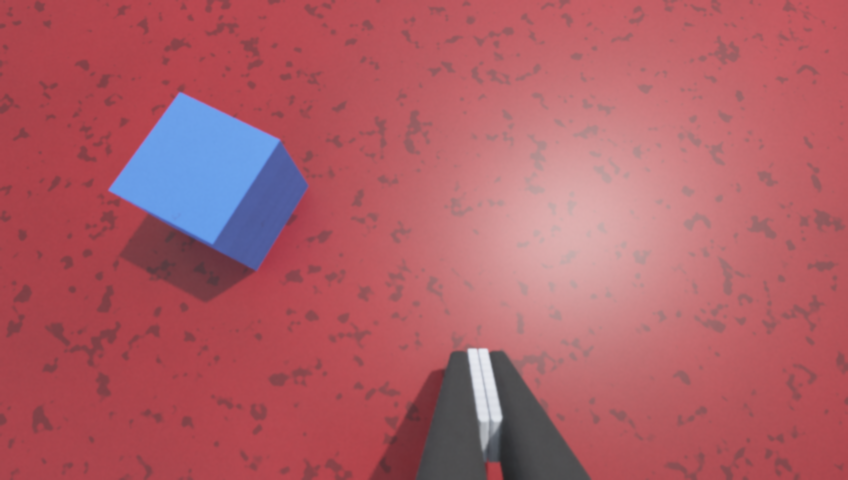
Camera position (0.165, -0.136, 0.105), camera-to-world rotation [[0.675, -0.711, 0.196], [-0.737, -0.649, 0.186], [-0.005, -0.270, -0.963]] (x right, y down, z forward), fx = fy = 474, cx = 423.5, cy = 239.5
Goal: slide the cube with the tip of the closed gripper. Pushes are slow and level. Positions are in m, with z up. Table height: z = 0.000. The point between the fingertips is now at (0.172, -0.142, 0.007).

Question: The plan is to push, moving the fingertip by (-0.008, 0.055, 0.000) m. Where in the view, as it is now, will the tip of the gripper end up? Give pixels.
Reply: (260, 216)

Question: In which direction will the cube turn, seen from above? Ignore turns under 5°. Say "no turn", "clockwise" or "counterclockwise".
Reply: no turn
